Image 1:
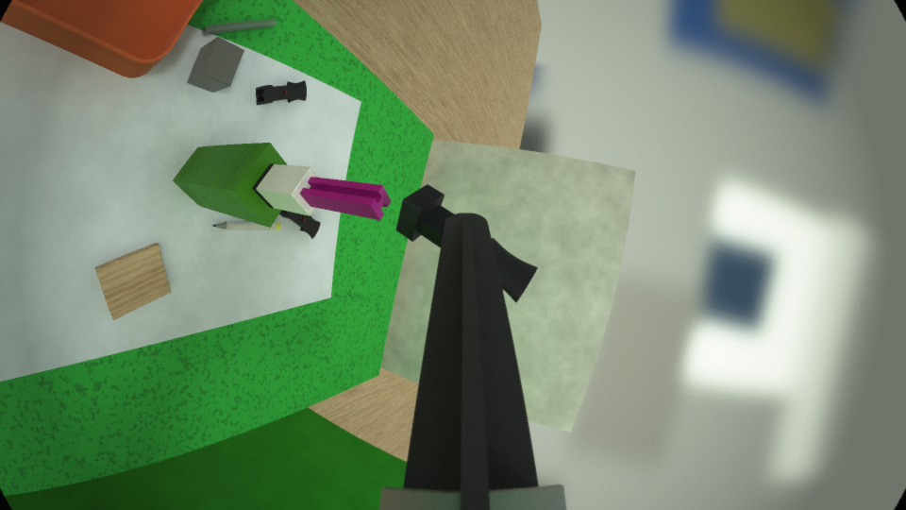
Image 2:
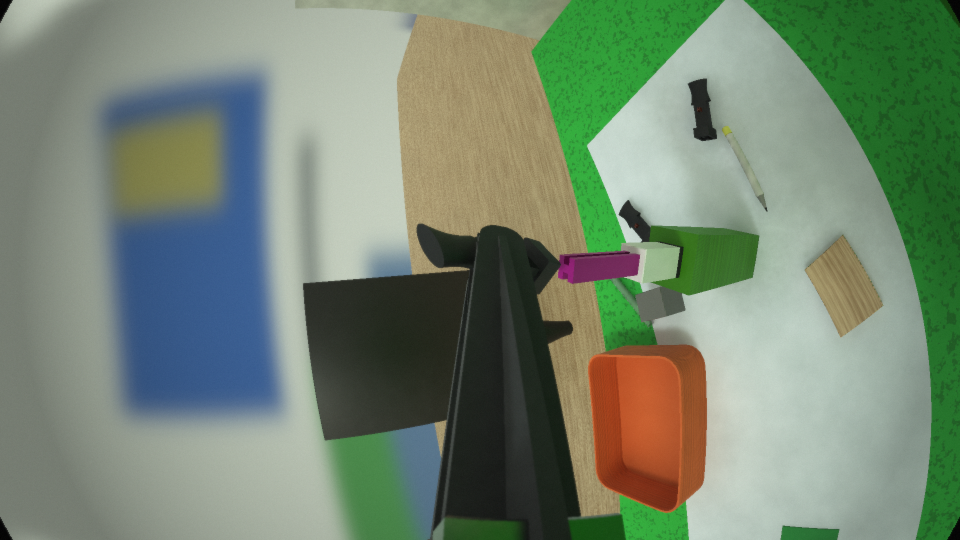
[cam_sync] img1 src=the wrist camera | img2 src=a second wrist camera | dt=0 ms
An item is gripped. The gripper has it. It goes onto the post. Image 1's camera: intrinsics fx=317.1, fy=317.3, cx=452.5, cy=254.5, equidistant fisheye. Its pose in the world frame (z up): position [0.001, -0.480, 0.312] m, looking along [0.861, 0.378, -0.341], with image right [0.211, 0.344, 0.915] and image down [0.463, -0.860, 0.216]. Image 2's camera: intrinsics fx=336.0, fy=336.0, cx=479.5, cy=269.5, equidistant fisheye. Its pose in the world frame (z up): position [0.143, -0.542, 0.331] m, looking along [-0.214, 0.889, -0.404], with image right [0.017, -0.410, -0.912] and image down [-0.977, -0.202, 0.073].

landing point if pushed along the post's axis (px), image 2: (564, 265)

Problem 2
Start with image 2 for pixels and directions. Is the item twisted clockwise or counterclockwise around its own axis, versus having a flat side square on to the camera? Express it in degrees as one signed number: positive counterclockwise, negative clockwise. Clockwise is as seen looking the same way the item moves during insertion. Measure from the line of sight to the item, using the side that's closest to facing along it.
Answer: -29.3
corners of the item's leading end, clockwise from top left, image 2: (538, 240), (562, 264), (538, 295), (517, 270)
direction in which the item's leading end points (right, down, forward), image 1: [-0.81, -0.55, 0.20]
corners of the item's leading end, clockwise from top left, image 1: (402, 198), (428, 183), (419, 213), (395, 231)
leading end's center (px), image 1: (411, 207)
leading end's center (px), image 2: (538, 267)
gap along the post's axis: 15.6 mm

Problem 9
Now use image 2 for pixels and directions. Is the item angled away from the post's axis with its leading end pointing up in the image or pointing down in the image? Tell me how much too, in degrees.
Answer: down, 10.3°
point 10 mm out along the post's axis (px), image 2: (549, 270)

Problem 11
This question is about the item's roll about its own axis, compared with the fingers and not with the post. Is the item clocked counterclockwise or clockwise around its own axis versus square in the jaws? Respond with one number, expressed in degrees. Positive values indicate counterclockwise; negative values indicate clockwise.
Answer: -1.3
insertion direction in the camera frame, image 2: [0.91, -0.07, 0.40]
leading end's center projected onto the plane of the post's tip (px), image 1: (383, 202)
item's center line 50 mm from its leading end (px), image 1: (503, 268)
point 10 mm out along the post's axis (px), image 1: (398, 206)
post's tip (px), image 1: (381, 203)

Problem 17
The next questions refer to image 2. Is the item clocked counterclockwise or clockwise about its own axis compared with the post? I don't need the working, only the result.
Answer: clockwise

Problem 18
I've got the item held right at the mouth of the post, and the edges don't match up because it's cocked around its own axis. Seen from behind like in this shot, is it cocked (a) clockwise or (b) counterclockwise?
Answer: a

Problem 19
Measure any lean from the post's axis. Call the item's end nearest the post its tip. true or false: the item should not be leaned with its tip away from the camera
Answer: true
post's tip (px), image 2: (566, 268)

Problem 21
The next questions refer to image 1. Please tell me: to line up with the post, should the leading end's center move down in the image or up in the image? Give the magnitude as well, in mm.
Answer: down, 0.6 mm
